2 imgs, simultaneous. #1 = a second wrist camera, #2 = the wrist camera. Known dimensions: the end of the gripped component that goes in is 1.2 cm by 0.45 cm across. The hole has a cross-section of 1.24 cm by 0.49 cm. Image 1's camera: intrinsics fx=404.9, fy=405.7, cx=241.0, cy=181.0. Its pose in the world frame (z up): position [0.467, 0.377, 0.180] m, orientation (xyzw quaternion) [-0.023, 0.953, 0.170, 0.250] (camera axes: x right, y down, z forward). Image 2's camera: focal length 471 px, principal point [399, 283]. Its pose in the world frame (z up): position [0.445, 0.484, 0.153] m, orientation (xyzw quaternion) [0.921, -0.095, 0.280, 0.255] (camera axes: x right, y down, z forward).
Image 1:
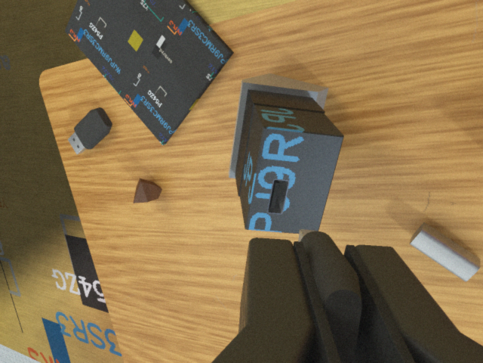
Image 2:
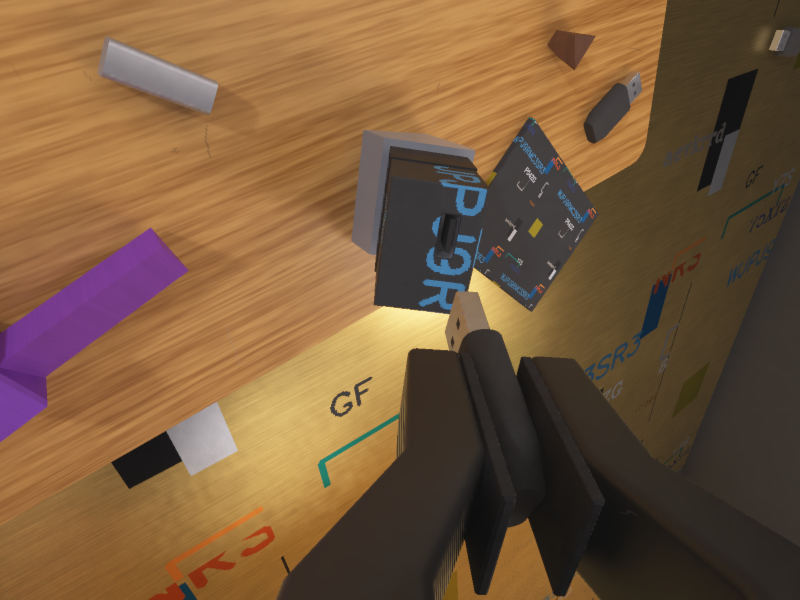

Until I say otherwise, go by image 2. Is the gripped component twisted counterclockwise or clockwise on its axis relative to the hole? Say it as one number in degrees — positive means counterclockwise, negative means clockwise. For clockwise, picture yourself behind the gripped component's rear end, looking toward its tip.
2
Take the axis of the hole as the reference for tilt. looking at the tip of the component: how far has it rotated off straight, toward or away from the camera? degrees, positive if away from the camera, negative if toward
-19°
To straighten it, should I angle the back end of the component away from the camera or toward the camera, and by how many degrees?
Toward the camera, 19 degrees
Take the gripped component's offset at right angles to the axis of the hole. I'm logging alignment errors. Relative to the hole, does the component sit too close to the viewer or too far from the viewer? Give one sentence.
It sits too far from the viewer.
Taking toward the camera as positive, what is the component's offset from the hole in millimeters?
-3 mm
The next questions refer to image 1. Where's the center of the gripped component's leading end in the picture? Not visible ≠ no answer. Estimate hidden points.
[305, 252]
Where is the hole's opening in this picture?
[278, 197]
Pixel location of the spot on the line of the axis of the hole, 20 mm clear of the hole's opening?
[289, 229]
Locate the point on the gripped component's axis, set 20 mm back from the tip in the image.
[319, 283]
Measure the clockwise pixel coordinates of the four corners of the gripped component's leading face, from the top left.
[299, 228], [317, 230], [311, 276], [293, 274]
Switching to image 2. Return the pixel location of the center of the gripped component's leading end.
[460, 312]
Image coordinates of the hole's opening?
[447, 236]
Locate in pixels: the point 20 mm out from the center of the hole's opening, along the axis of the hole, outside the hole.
[456, 265]
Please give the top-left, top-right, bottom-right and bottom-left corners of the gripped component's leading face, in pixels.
[455, 290], [478, 290], [464, 331], [444, 331]
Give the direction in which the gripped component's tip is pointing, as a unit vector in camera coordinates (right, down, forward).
[-0.11, -0.68, 0.73]
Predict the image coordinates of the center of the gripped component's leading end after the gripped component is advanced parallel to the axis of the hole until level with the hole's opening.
[442, 249]
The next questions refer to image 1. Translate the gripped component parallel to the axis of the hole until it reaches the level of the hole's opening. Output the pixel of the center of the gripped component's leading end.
[281, 187]
